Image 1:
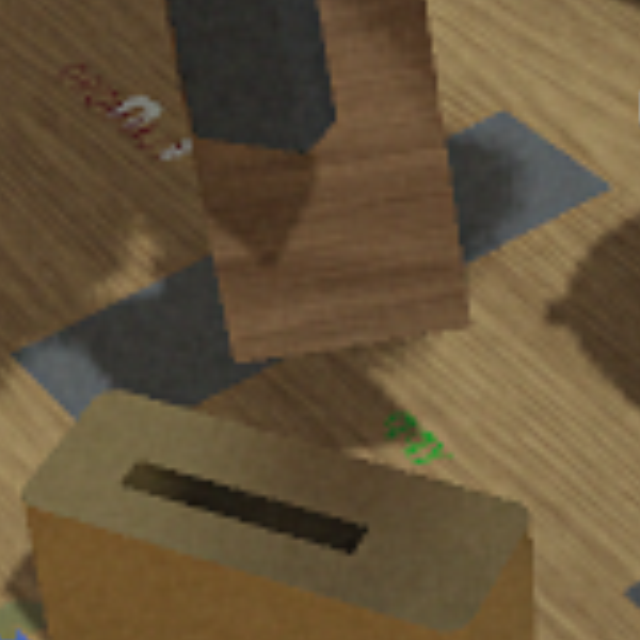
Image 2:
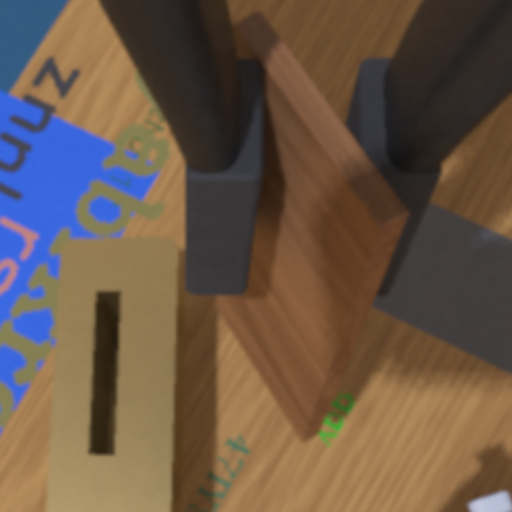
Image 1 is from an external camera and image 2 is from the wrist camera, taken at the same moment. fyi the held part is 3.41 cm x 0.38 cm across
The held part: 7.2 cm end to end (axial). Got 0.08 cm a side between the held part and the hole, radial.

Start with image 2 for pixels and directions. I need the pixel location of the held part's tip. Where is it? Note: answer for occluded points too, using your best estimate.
[266, 369]

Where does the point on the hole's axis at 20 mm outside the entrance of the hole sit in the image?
[90, 334]

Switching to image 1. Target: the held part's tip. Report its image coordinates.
[352, 338]

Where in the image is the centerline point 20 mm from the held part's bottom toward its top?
[332, 223]

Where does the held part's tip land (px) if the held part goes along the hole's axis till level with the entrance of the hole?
[353, 357]

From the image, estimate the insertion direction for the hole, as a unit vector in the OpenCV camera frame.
[0.09, 0.80, 0.59]

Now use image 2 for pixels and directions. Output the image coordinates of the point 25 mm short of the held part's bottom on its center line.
[278, 306]

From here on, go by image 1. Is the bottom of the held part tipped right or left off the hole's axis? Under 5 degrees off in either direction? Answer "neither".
neither

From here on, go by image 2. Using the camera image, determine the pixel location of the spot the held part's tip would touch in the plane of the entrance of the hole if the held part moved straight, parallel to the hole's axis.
[265, 375]

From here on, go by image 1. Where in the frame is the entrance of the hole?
[242, 506]

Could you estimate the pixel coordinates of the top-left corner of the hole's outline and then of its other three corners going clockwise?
[138, 459], [370, 527], [352, 554], [118, 485]

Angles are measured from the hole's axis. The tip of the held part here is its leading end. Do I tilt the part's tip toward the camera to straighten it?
No.

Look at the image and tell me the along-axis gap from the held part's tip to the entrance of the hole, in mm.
3.5

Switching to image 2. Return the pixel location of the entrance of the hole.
[105, 371]

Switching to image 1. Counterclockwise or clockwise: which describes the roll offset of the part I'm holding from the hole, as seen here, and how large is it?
Counterclockwise, 30°.

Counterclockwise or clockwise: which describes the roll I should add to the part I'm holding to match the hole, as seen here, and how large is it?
Clockwise, 30°.

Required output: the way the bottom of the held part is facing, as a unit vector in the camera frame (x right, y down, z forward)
[0.15, 0.84, 0.52]

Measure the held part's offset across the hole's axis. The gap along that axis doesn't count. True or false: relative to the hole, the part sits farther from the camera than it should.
True

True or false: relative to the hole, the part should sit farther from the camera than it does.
False

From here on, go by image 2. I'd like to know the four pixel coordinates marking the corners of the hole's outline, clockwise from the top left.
[95, 291], [121, 290], [114, 455], [88, 454]

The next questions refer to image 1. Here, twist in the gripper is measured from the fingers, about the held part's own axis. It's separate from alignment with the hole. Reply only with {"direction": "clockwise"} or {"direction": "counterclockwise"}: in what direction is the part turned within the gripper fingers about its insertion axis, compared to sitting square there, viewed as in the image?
{"direction": "counterclockwise"}

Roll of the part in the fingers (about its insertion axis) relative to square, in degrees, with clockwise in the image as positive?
-30°
